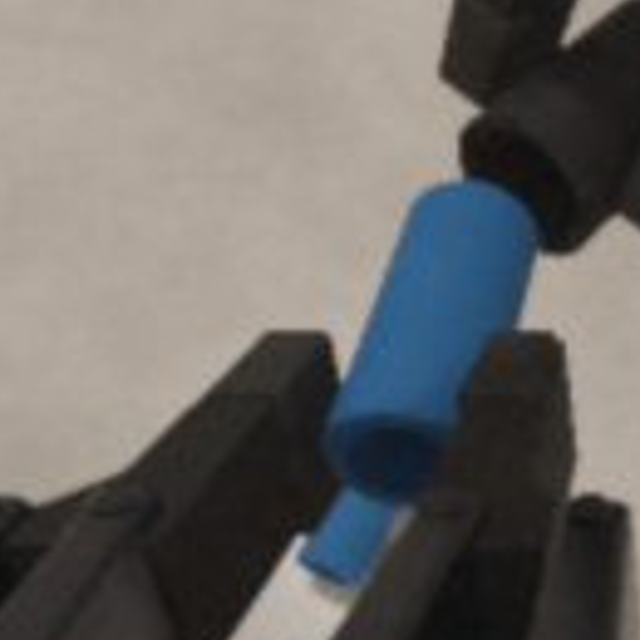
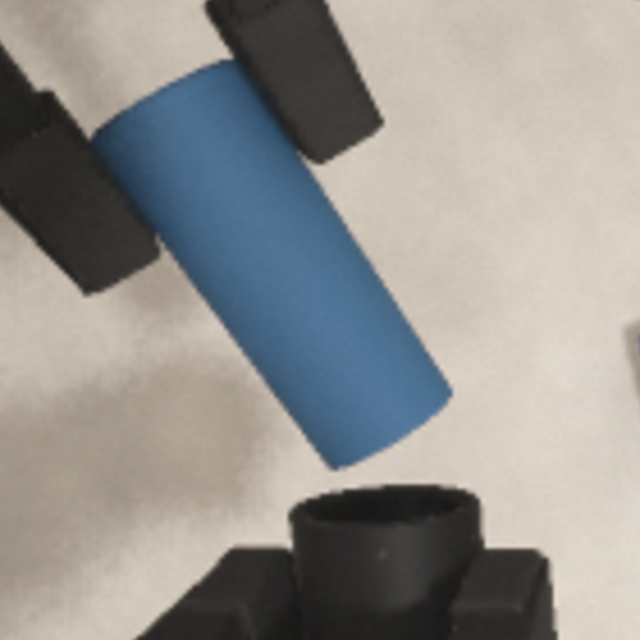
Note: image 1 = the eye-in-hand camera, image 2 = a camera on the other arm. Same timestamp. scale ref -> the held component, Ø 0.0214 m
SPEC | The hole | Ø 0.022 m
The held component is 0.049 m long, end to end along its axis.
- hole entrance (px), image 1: [521, 190]
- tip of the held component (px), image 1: [473, 234]
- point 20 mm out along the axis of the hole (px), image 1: [441, 260]
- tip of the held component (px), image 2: [390, 428]
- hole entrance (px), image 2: [386, 503]
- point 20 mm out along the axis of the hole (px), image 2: [372, 365]
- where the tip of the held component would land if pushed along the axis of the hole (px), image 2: [397, 498]
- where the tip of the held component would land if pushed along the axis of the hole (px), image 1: [514, 198]
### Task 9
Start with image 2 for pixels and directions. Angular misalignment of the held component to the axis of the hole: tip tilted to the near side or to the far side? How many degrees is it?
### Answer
far side, 4°
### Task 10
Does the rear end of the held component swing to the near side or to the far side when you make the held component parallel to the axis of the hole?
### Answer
far side
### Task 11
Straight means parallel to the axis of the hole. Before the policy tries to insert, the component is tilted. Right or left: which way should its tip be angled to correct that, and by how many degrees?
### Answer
Left, 29 degrees
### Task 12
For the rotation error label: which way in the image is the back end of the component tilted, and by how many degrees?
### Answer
Left, 29°
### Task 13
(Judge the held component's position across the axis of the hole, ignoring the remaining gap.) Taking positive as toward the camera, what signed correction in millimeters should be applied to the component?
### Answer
+2 mm
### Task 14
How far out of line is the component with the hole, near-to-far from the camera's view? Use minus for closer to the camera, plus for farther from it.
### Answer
+2 mm
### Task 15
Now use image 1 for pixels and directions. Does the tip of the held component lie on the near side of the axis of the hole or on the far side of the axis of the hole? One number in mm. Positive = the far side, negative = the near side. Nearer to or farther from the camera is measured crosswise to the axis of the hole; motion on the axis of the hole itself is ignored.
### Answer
+3
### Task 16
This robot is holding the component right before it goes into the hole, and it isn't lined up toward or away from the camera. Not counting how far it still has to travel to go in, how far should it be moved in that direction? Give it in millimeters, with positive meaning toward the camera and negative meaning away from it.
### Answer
+3 mm
